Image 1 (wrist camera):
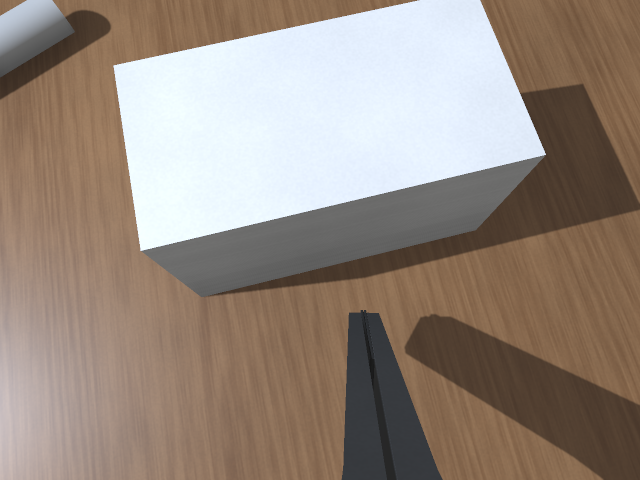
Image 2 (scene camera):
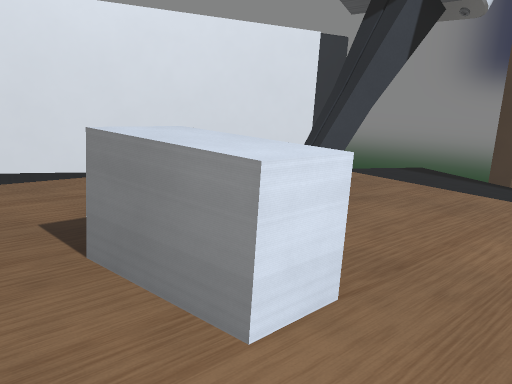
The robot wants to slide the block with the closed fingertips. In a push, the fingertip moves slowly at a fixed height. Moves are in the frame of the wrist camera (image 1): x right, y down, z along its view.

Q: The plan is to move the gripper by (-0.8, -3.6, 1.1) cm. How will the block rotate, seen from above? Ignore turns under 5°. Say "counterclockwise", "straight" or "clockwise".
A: straight

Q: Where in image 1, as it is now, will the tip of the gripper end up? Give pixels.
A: (332, 204)
